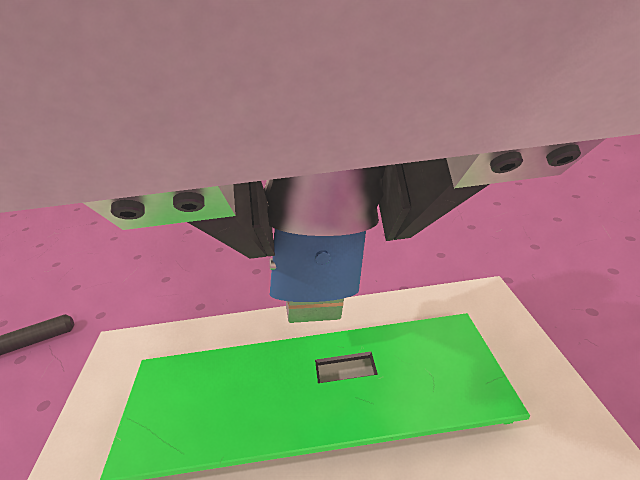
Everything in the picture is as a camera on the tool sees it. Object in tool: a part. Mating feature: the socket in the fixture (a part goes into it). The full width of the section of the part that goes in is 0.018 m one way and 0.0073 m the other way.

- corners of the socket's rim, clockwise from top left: (317,361), (369,353), (375,373), (320,381)
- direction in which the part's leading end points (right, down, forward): [-0.08, 0.85, 0.52]
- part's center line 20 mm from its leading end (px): (317,266)
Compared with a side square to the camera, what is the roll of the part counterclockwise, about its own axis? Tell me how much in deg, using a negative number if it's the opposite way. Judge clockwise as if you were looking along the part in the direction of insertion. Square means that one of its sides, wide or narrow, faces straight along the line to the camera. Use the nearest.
13.5
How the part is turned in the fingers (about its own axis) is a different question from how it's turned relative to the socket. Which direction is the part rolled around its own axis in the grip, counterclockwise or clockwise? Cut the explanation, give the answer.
counterclockwise
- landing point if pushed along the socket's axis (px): (319,357)
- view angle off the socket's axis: 39.2°
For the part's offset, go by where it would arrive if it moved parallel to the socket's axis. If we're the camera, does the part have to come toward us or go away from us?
toward us
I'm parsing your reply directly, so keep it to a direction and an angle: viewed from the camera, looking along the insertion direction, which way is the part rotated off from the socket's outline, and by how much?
counterclockwise 4.4°
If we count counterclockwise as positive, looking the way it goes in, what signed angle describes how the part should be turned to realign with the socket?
-4.4°
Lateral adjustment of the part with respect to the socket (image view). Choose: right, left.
Right
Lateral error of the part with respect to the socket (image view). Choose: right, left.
Left
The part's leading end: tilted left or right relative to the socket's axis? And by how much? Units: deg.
9.9° left
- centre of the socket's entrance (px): (345,366)
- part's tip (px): (313,314)
